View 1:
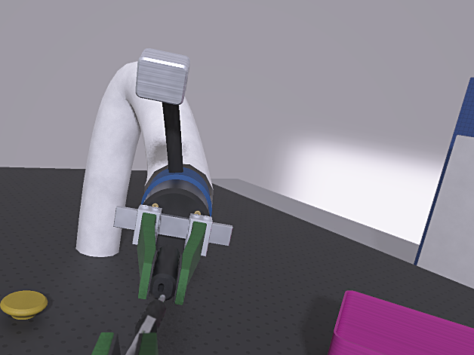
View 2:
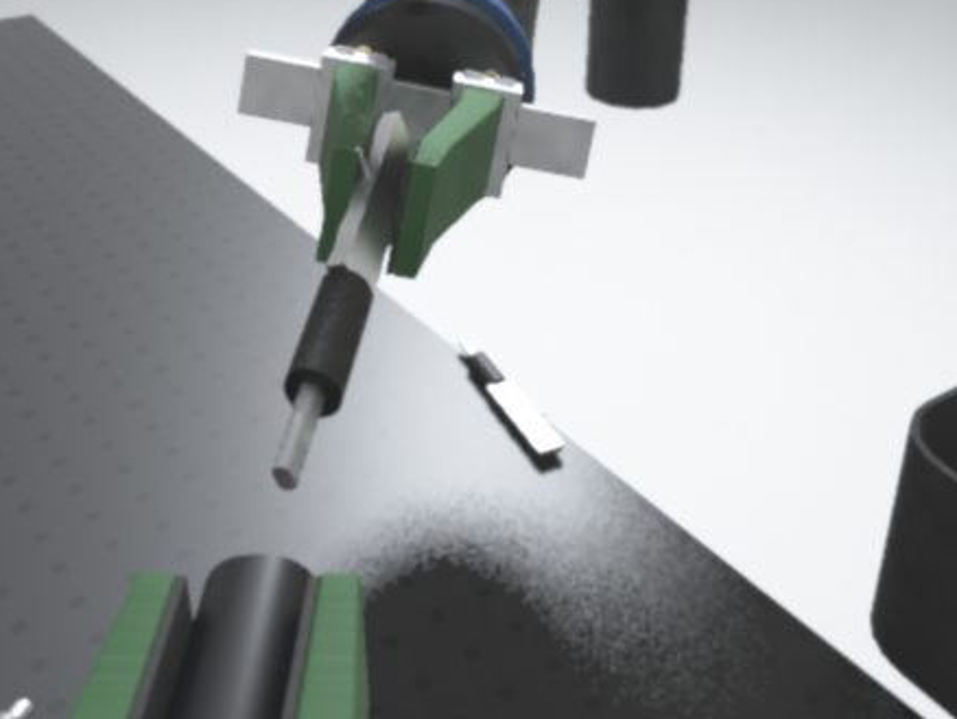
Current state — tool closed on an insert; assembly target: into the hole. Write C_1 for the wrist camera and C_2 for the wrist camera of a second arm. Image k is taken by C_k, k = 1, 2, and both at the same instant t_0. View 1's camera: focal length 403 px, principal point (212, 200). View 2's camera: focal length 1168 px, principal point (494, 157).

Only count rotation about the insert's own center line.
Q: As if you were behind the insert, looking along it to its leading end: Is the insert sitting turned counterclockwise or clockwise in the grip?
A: clockwise
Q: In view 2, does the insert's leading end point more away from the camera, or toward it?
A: toward
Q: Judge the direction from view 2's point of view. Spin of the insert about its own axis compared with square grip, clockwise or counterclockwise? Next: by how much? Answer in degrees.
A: counterclockwise, 25°
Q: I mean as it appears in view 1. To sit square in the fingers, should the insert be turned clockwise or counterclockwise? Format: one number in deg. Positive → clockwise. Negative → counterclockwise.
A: -25
